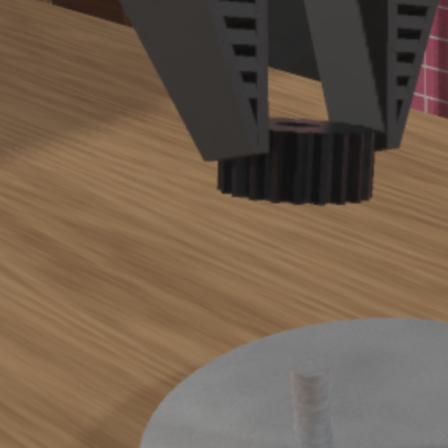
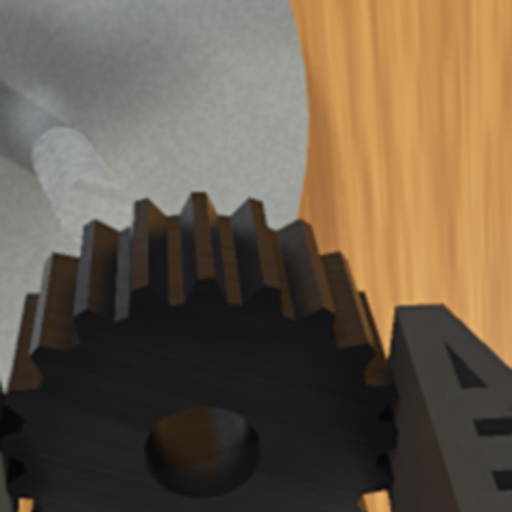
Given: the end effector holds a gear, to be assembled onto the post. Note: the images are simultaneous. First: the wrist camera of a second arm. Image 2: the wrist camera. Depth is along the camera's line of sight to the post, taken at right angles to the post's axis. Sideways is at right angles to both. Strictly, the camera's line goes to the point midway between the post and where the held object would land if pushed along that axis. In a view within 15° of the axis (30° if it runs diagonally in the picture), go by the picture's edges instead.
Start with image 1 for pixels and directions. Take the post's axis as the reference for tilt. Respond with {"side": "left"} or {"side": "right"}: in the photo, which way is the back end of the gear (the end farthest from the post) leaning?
{"side": "right"}

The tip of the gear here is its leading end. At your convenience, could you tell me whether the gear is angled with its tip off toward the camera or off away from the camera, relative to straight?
Toward

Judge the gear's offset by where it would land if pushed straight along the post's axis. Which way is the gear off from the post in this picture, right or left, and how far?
Left, 0.9 mm

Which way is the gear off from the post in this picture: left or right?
left

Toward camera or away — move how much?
0.7 mm away from the camera.

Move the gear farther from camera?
Yes

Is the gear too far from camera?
No
